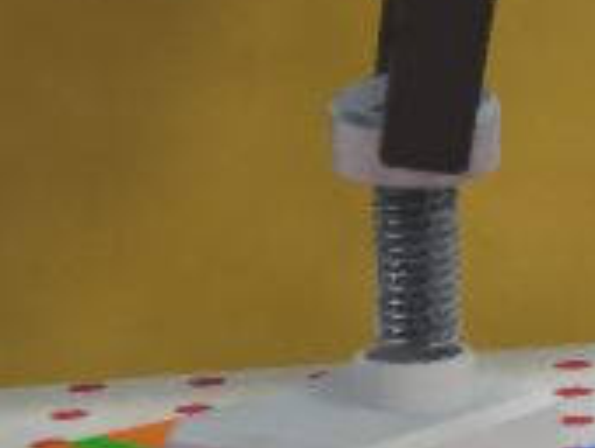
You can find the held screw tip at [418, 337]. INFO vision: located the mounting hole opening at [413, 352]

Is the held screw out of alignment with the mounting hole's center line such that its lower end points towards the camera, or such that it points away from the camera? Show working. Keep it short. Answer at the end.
If it were straight, the held screw would be seen about 78° from end-on
It's seen about 68° from end-on
Its top leans 78 - 68 = 10° towards the camera, so its lower end points away from the camera
=> Away
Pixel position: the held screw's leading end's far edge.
[417, 321]
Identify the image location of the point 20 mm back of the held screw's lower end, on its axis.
[416, 199]
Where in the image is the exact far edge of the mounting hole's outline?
[412, 342]
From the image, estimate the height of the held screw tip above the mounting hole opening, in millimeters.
1.2 mm
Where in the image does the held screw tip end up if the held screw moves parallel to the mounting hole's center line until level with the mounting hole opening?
[419, 345]
